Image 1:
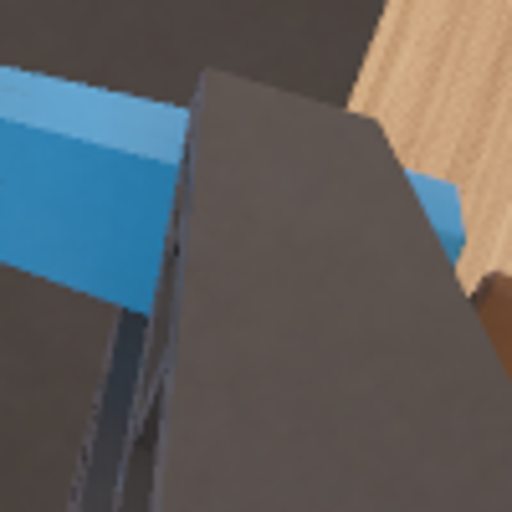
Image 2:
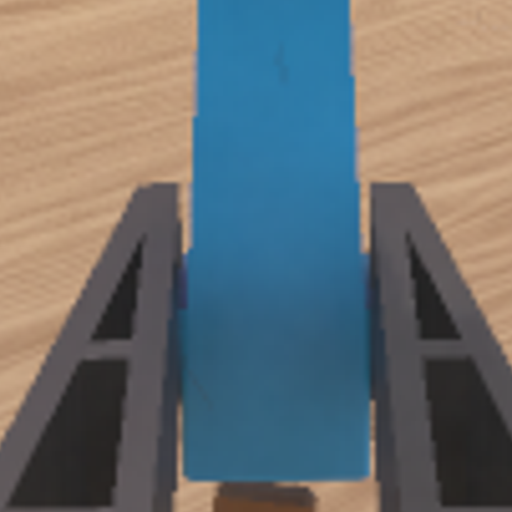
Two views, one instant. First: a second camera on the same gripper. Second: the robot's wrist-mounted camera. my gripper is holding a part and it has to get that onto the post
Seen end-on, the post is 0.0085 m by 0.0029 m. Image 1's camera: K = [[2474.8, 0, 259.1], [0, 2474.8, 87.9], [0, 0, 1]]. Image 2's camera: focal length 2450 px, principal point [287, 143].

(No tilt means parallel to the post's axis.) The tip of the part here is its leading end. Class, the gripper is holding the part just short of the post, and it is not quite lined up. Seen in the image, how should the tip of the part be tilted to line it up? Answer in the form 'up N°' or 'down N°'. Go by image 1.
down 8.7°
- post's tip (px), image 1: [464, 310]
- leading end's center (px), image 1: [429, 289]
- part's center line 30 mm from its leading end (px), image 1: [65, 180]
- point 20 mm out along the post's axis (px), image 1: [238, 202]
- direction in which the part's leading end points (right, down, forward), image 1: [0.95, 0.29, 0.15]
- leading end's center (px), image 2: [276, 451]
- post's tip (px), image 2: [267, 486]
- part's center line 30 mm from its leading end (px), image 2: [274, 117]
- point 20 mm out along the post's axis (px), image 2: [300, 266]
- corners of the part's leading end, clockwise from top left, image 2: [186, 420], [366, 419], [370, 482], [182, 483]
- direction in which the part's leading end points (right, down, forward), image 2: [0.00, 0.90, 0.44]
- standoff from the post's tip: 3.3 mm
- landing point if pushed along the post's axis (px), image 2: [271, 486]
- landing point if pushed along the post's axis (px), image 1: [466, 306]
